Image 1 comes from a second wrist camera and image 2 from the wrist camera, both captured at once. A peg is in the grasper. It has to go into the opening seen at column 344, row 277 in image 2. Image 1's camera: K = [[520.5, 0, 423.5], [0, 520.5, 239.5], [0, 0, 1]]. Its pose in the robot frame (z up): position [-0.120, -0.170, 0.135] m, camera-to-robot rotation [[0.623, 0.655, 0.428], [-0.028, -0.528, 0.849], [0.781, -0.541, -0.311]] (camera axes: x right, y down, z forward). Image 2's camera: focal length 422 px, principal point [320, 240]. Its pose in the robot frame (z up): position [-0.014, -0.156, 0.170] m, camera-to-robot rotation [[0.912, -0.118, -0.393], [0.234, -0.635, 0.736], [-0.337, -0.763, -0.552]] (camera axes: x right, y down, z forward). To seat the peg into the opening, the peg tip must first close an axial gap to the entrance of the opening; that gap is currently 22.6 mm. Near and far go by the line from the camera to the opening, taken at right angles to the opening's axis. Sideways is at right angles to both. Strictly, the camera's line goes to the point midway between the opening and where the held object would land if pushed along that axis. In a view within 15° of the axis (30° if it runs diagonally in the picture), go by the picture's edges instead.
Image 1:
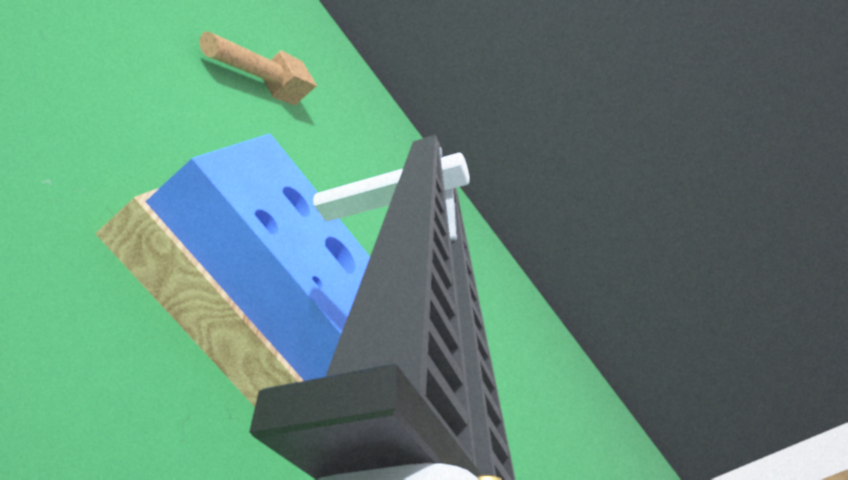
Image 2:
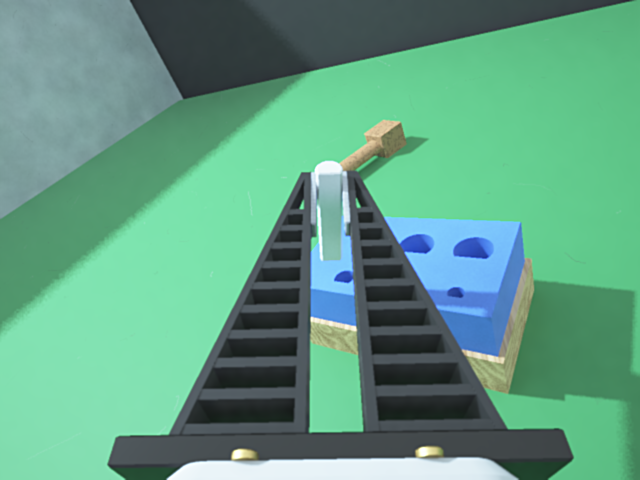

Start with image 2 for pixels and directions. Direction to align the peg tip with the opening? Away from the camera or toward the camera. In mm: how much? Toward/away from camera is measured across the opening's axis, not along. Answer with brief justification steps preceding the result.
Image 2: tip at [331, 257], opening at [344, 277]
Image 1: tip at [319, 208], opening at [266, 221]
Let g be the gap along the axis, d the offset away from image 2's camera, and s the offset to the right in image 2
s ≈ -1.5 mm
In image 2 it looks 9.8 mm out along the axis: 0.77 g + 0.64 d = 9.8
In image 1 it looks 6.7 mm across the axis (down is positive): -0.66 d + 0.75 s = 6.7
Solving: g = 22.6 mm, d = -11.9 mm
=> Away, 11.9 mm
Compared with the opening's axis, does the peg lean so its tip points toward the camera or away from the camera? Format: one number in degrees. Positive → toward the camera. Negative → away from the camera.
-15
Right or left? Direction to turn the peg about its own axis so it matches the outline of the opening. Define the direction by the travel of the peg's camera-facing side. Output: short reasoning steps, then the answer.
Across its tip, its midline runs from [321, 257] to [341, 256]
Matched to the opening, that would run from [322, 253] to [340, 260]
So it's rolled about 29° right
=> Left
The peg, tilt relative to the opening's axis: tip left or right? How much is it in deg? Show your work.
Tip at [331, 257]
30 mm back along its center line: [329, 202]
If it were straight, that would be at [305, 197]
The difference has a component of 20.0 px right
At about 2.72 px/mm, that's 20.0 / 2.72 = 7.4 mm
Its back end leans asin(7.4 / 30) = 14° that way, so its tip points left
=> Left, 14 deg
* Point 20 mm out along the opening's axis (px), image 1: [309, 187]
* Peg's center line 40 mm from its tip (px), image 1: [446, 173]
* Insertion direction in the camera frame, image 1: [-0.78, 0.54, 0.31]
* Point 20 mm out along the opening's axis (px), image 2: [330, 245]
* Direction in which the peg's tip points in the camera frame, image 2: [0.04, 0.68, 0.73]
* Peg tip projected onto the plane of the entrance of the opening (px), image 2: [347, 295]
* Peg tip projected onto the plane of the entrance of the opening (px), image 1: [268, 248]
